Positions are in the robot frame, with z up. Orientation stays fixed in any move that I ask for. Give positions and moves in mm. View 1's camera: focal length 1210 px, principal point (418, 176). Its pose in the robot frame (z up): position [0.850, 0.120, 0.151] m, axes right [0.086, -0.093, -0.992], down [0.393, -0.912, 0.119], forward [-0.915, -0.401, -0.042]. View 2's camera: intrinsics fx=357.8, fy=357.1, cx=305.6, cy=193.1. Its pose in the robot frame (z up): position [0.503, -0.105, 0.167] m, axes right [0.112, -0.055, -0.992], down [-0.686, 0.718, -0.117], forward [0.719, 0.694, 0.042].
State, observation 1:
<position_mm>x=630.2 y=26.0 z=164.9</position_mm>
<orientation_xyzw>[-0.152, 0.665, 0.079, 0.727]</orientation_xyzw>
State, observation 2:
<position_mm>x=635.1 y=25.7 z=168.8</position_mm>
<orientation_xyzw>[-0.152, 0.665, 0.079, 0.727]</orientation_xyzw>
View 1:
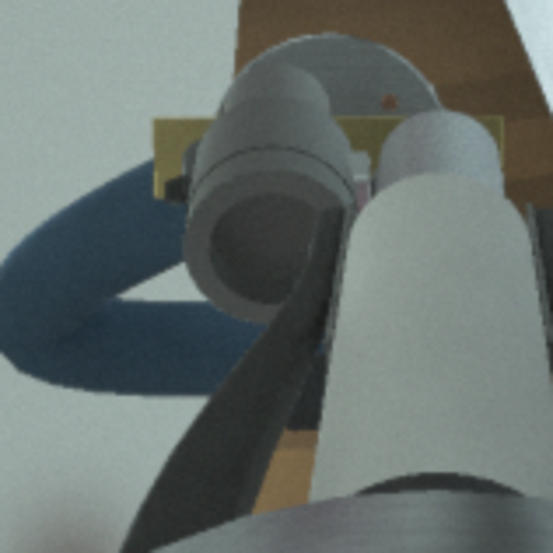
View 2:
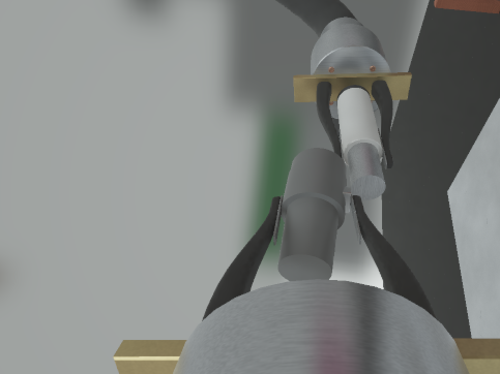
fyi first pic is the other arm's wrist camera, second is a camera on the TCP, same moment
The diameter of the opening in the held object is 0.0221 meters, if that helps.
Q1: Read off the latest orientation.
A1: [-0.152, 0.665, 0.079, 0.727]
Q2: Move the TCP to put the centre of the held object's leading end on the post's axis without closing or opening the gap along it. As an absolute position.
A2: x=638.3 y=39.9 z=138.1
